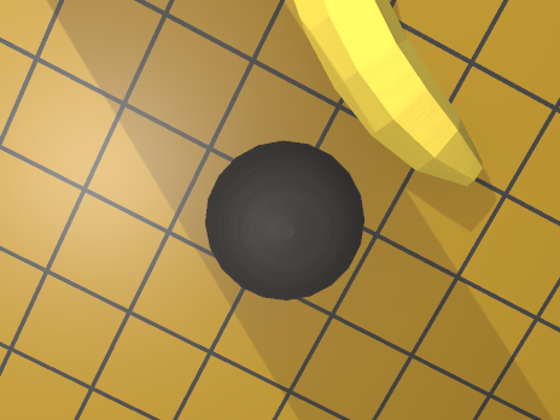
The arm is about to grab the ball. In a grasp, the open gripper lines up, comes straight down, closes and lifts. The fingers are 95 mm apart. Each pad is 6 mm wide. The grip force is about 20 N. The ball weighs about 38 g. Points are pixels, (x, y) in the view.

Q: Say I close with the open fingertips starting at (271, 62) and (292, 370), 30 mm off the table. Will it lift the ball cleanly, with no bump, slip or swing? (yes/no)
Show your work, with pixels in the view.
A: Way in: clear.
The fingers overlap it by 19 mm from their tips.
Width at the pads: 47 mm
Once gripped, the pads press on it about 10° from head-on.
Weight: about 38 g
Center of mass: (284, 221), 1 mm horizontally from the middle of where it's gripped
The pads can hold that.
Answer: yes
